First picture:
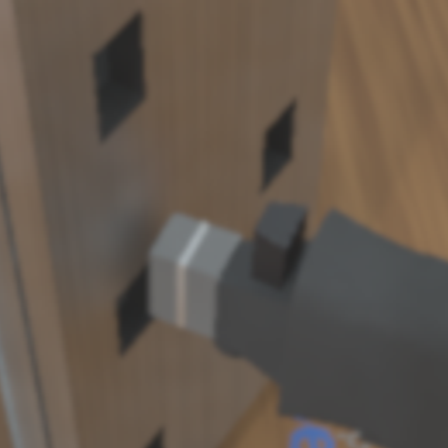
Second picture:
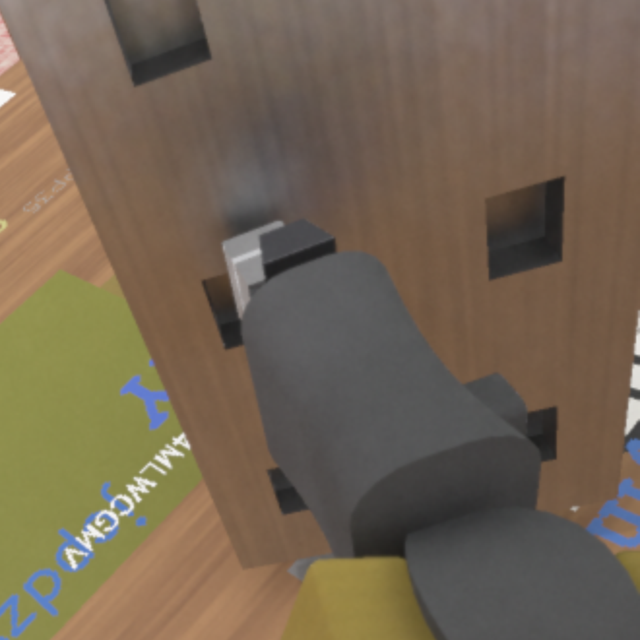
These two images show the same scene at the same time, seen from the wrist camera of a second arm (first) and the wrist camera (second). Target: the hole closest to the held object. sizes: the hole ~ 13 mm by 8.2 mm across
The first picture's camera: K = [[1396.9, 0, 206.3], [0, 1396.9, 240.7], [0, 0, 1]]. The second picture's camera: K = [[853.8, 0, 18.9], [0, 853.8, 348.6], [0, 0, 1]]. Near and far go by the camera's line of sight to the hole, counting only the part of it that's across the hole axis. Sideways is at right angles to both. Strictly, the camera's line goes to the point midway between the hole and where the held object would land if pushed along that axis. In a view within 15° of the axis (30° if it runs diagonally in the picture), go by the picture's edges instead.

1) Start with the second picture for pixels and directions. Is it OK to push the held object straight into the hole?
Not yet. Swing the held object's back end 11° left, pivoting on its leading end. Turn it 3° counterclockwise, as seen from its back end. Shift the held object 2.6 mm left and 7.7 mm to the far side. Then push it straight in.
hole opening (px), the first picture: [137, 308]
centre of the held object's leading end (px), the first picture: [161, 264]
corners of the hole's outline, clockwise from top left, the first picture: [154, 255], [157, 316], [120, 359], [114, 300]
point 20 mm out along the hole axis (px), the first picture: [271, 385]
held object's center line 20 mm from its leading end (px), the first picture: [315, 319]
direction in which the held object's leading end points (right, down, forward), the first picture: [-0.92, -0.32, 0.24]
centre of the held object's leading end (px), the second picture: [257, 267]
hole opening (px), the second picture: [245, 308]
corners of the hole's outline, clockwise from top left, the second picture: [200, 280], [267, 261], [287, 334], [225, 350]
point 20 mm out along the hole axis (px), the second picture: [275, 428]
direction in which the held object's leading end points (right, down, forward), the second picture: [-0.15, -0.64, 0.75]
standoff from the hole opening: 1.9 mm
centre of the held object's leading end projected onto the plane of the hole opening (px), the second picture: [254, 257]
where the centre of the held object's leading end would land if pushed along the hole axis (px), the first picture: [148, 257]
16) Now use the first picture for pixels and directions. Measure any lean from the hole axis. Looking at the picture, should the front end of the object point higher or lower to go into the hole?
higher
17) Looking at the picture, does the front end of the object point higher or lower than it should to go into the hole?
lower
